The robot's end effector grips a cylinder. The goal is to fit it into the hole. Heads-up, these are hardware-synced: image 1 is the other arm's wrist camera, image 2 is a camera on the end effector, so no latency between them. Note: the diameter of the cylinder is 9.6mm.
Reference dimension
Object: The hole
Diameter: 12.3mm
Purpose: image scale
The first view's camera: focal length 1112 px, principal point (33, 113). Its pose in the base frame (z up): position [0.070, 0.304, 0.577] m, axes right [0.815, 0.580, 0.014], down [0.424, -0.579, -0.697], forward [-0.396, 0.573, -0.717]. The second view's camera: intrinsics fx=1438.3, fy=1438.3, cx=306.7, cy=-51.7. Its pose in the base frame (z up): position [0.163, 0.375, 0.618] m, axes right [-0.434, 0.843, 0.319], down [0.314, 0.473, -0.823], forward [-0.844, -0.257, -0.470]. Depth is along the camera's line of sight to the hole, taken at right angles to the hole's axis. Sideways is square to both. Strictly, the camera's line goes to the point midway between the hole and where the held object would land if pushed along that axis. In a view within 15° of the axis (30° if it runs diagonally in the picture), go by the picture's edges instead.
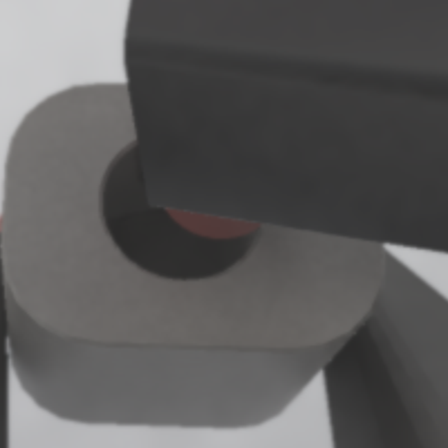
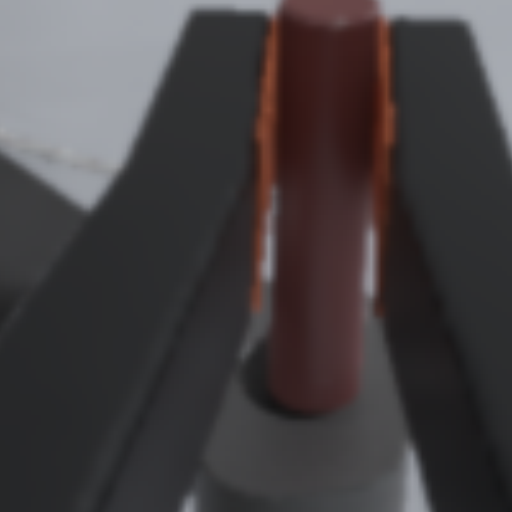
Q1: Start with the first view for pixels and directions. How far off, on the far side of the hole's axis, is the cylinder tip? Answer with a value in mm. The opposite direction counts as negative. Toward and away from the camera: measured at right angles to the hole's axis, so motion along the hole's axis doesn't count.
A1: 2

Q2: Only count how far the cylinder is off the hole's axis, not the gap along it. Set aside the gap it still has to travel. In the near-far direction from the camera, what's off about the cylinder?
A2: It's too far from the camera.

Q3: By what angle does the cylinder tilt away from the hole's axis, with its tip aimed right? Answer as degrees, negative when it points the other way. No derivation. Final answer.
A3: 7.9

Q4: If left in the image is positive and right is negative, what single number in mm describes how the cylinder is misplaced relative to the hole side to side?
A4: -2 mm

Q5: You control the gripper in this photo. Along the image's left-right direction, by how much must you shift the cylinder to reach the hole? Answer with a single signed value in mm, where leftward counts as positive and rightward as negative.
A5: +2 mm
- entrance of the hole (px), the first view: (181, 203)
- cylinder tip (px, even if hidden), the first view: (220, 183)
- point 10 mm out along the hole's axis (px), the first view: (198, 148)
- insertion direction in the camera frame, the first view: [0.00, 0.46, 0.89]
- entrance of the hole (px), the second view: (298, 370)
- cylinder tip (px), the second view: (314, 384)
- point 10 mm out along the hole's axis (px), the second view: (301, 302)
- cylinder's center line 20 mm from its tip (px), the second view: (321, 221)
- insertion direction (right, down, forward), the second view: [-0.03, 0.86, 0.52]
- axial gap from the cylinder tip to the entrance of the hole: 1 mm
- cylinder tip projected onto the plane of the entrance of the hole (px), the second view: (314, 391)
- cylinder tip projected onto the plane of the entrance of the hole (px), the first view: (218, 188)

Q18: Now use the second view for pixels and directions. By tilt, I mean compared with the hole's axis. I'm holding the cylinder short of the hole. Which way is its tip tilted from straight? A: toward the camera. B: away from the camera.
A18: A

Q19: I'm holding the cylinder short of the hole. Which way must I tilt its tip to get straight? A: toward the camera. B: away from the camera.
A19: B
